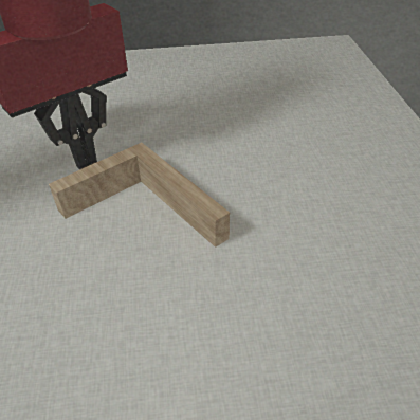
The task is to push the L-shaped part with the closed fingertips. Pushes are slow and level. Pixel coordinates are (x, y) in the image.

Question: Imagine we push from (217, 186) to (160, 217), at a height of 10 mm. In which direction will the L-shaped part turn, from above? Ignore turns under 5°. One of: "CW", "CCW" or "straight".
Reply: CW
